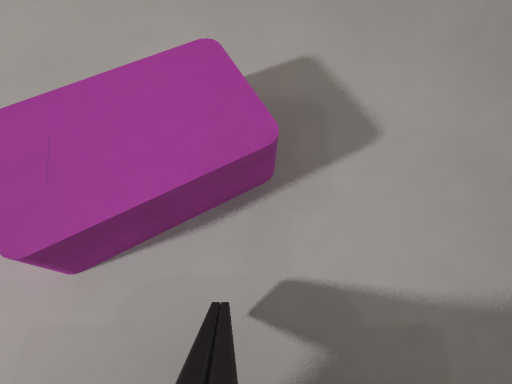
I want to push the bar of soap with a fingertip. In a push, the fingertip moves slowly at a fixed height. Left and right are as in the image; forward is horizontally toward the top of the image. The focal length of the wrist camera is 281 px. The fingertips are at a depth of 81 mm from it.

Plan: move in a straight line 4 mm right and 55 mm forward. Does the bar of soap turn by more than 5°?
Yes

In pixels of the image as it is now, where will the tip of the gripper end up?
(239, 151)

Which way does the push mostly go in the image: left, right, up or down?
up

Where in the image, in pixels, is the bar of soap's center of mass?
(142, 148)

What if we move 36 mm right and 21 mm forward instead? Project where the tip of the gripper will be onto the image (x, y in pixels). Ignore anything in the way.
(338, 242)
